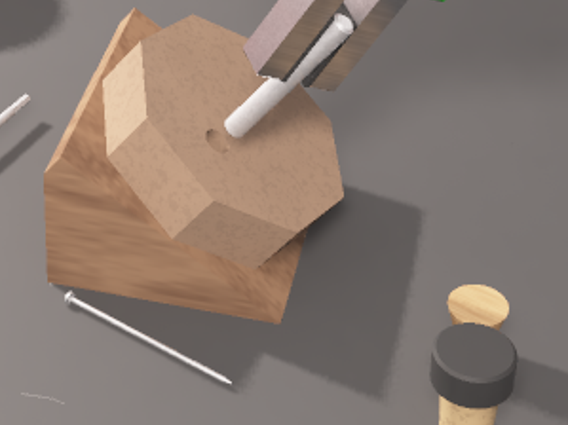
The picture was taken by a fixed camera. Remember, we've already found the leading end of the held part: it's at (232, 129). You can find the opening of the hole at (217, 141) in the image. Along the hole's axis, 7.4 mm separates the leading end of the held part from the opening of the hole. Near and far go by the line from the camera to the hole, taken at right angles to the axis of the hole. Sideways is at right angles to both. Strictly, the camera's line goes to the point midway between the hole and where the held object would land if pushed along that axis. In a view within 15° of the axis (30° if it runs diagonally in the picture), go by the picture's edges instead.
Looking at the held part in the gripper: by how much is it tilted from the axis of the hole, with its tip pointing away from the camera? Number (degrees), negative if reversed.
0
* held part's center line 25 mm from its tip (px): (279, 85)
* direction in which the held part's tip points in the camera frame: [-0.57, 0.63, 0.52]
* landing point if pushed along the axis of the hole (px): (219, 142)
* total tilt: 0 degrees
